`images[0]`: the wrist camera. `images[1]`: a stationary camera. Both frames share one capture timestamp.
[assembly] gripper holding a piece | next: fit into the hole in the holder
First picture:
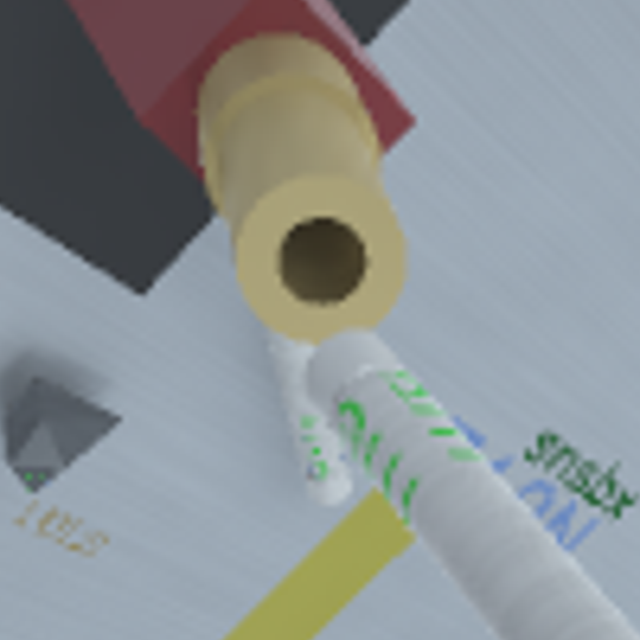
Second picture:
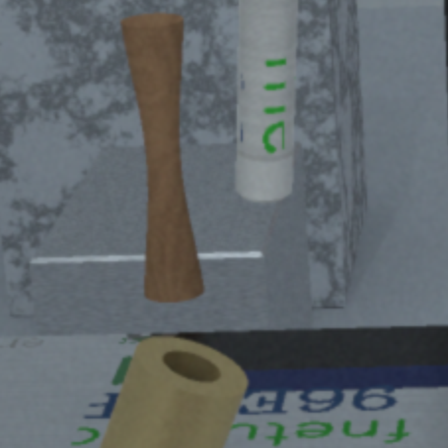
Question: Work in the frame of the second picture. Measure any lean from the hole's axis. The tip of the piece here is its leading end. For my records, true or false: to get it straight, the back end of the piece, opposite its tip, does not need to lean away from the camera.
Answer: False

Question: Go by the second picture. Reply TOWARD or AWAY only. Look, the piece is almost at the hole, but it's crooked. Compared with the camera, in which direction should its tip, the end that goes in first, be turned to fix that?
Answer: TOWARD

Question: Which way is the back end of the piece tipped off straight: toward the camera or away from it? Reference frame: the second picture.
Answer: The back end is tipped toward the camera.

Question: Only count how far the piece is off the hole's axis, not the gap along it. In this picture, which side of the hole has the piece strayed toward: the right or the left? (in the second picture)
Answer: It has strayed toward the right.

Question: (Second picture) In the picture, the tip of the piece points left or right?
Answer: right
